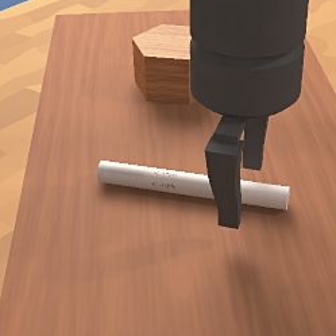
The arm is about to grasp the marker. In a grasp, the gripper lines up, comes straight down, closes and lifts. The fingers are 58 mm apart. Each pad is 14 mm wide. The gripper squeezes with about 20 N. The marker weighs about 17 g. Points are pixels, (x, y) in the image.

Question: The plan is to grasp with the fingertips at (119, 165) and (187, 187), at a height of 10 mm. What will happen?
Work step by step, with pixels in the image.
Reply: Way in: a finger hits the marker at (192, 176).
Answer: A finger hits the marker on the way in.
